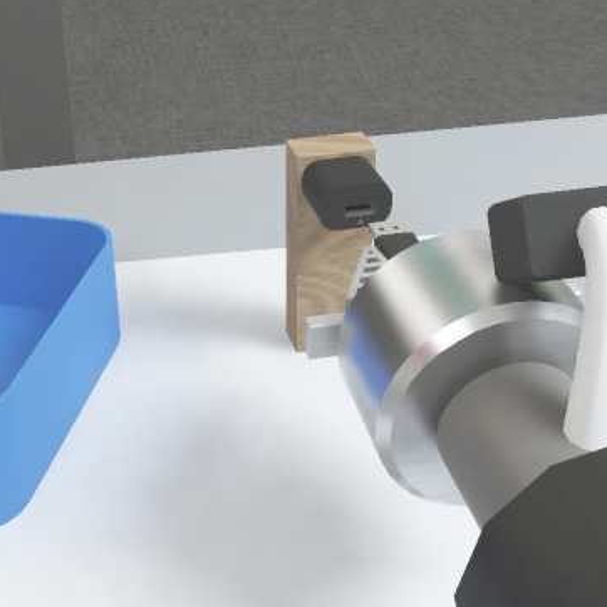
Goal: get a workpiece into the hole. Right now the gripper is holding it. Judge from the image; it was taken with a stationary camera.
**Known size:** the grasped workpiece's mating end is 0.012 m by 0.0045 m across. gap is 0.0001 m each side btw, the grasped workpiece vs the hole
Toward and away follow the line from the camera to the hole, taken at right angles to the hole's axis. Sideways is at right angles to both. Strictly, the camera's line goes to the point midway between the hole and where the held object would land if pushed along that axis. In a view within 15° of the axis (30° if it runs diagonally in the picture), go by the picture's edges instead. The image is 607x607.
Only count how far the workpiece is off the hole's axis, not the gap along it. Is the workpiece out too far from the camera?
No

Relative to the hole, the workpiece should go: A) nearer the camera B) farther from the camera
B

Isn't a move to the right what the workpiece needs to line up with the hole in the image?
No

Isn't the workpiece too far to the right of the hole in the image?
Yes
